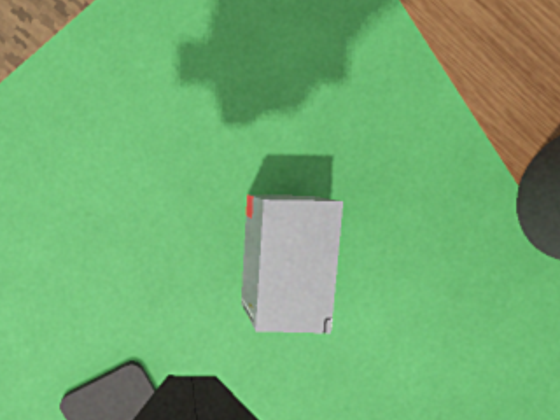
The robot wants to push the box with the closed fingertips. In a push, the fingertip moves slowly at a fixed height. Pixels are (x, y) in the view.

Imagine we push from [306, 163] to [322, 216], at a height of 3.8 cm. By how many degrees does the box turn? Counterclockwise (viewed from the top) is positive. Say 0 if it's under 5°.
-8
